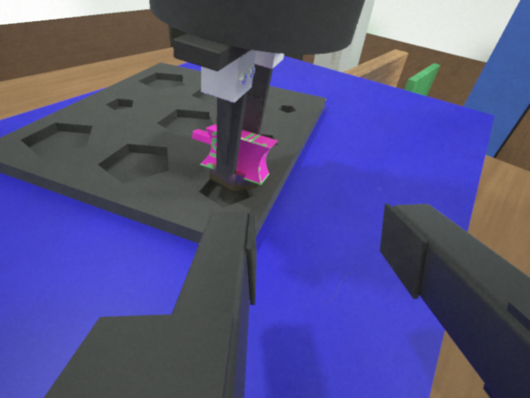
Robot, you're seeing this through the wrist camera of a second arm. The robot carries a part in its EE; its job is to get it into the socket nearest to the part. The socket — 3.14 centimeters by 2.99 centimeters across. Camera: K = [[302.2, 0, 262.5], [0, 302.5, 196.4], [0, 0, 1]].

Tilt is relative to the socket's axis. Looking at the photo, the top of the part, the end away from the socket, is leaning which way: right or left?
right
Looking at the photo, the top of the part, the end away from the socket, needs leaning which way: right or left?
left
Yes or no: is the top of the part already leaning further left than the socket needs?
no
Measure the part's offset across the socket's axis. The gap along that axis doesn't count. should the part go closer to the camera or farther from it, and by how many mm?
closer to the camera, 2.0 mm
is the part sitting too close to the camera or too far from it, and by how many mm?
too far from the camera, 2.0 mm
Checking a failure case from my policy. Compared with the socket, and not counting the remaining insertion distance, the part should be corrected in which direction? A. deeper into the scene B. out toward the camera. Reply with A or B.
B
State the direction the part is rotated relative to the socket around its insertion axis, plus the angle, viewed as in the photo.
counterclockwise, 3°
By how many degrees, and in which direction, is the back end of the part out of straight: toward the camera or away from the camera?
14°, away from the camera
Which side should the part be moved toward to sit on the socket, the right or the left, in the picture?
left
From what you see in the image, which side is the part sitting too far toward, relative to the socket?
The right
